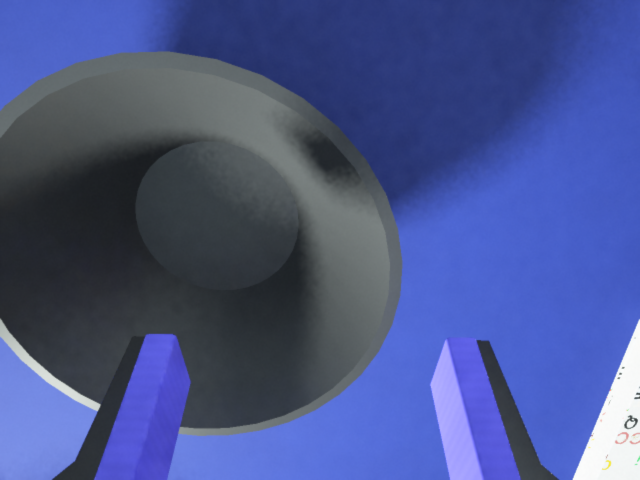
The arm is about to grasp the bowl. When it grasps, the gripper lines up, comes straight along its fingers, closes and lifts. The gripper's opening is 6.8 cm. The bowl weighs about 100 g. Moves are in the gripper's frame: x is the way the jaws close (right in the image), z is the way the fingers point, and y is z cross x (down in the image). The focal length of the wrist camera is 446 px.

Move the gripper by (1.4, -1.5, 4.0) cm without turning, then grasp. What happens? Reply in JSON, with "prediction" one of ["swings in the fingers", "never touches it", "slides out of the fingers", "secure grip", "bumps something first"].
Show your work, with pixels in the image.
Open fingertips: (248, 223) and (464, 226)
Their height above the table: 2.9 cm
Way in: clear.
The fingers overlap it by 2.2 cm from their tips.
Width at the pads: 1.8 cm
Once gripped, the pads press on it about 15° from head-on.
Weight: about 100 g
Center of mass: (207, 242)
That's more twist than the pads can resist.
Answer: {"prediction": "swings in the fingers"}
